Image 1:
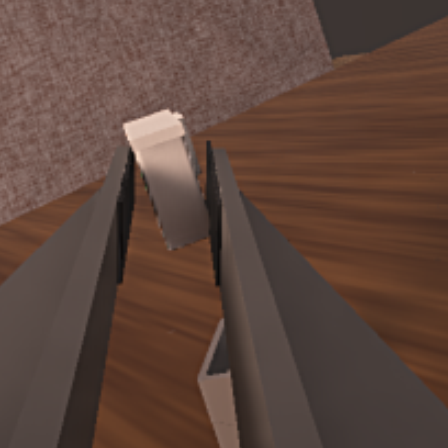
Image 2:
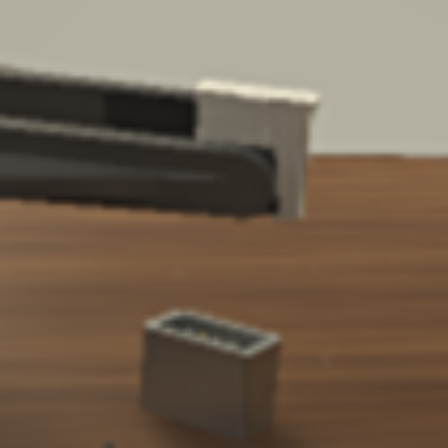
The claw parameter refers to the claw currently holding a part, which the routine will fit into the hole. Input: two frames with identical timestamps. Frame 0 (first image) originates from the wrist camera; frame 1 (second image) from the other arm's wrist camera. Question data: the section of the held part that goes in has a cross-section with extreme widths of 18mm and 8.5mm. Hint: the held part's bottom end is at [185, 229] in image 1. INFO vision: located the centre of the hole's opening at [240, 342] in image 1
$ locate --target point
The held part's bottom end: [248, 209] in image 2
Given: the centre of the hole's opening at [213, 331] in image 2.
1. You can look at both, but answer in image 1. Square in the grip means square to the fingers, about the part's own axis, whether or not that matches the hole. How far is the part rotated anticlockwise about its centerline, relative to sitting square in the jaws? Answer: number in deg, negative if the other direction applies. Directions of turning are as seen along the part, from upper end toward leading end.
7.6
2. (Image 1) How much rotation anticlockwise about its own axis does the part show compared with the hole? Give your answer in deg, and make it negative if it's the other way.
22.9
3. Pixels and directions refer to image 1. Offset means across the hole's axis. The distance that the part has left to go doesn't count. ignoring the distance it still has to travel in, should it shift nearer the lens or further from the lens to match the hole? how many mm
nearer the lens, 3.6 mm
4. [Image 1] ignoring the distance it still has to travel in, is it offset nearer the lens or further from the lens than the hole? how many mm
further from the lens, 3.6 mm
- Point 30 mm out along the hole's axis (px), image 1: [186, 182]
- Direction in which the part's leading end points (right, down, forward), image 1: [0.32, 0.95, 0.06]
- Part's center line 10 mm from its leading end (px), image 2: [253, 151]
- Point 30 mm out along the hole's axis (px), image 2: [227, 157]
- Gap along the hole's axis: 21.1 mm
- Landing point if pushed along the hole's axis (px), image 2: [237, 329]
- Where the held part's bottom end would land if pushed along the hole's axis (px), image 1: [222, 338]
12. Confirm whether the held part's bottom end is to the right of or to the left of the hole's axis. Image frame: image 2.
Right
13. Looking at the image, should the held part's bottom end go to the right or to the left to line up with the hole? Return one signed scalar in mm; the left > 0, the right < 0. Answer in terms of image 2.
4.1
